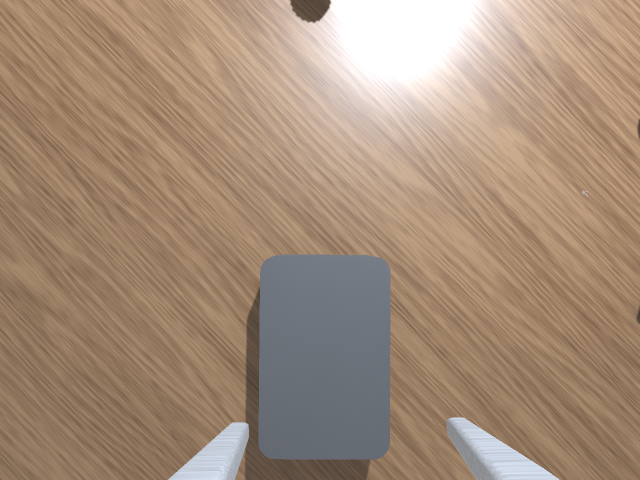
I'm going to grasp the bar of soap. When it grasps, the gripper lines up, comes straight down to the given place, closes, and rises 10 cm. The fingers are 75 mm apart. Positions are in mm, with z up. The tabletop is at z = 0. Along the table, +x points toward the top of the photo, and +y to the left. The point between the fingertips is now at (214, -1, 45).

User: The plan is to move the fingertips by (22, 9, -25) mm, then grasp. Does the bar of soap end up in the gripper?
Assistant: Yes
